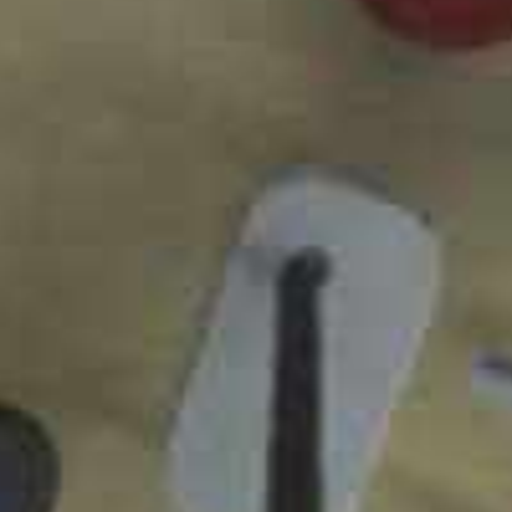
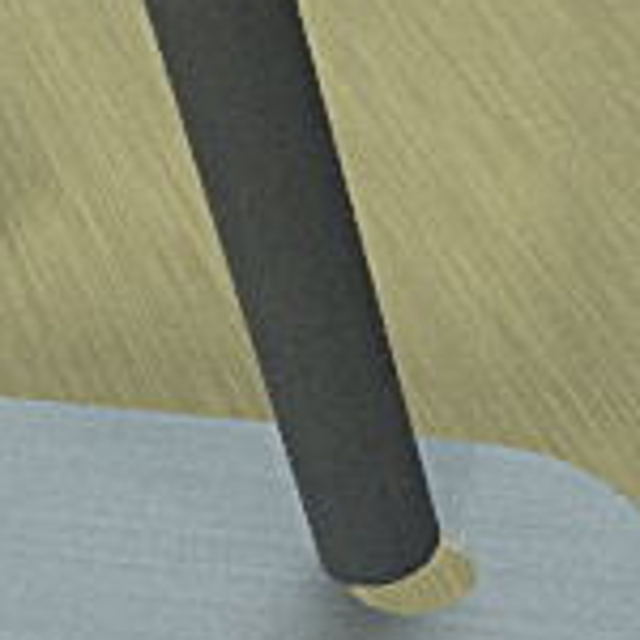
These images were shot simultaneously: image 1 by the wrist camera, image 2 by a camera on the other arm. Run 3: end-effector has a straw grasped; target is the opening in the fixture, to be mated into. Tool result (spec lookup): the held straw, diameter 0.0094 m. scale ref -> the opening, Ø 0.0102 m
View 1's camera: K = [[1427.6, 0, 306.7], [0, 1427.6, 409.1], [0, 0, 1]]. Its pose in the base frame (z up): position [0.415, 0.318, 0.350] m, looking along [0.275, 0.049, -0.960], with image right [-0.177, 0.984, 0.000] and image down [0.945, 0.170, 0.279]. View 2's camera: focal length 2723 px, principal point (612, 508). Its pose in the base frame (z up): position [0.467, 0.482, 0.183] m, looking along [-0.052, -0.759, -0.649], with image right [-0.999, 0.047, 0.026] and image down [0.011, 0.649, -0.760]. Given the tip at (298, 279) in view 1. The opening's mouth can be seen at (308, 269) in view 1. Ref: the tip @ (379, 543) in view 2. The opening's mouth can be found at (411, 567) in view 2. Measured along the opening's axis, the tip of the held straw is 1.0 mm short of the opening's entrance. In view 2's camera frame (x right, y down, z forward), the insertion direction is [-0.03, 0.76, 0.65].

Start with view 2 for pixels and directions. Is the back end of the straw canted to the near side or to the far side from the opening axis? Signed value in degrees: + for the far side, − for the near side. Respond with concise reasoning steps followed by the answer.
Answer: If it were straight, the straw would be seen about 49° from end-on
It's seen about 48° from end-on
Its back end leans 49 - 48 = 1° to the near side, so its tip points to the far side
=> -1
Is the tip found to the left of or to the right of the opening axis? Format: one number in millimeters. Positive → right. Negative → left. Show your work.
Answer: Tip at (379, 543), opening at (411, 567)
Gap along the axis ≈ 1.0 mm
Pushed straight in, it lands at (380, 553)
Its miss has a component of 30.9 px left
Scale that way ≈ 13.3 px/mm
Offset = 30.9 / 13.3 = 2.3 mm
=> -2.3
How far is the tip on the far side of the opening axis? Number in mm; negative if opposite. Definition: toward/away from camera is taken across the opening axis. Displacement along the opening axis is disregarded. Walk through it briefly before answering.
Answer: Tip at (379, 543), opening at (411, 567)
Gap along the axis ≈ 1.0 mm
Pushed straight in, it lands at (380, 553)
Its miss has a component of 15.7 px to the far side
Scale that way ≈ 8.79 px/mm
Offset = 15.7 / 8.79 = 1.8 mm
=> 1.8
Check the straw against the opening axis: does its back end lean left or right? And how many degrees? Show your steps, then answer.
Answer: Tip at (379, 543)
30 mm back along its center line: (287, 226)
If it were straight, that would be at (366, 212)
The difference has a component of 79.9 px left
At about 14.74 px/mm, that's 79.9 / 14.74 = 5.4 mm
Its back end leans asin(5.4 / 30) = 10° that way, so its tip points right
=> 10° left
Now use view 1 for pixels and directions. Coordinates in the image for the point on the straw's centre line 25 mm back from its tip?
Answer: (297, 325)
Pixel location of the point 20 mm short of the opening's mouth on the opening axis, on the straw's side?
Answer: (308, 287)
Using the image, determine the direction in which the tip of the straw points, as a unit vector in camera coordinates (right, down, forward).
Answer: [0.00, -0.45, 0.89]
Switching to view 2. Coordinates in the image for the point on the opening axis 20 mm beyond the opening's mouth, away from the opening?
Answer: (405, 356)
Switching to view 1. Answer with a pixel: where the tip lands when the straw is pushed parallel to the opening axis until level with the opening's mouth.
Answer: (298, 278)
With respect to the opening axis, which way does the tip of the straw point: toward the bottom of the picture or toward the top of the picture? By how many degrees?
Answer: 10° up
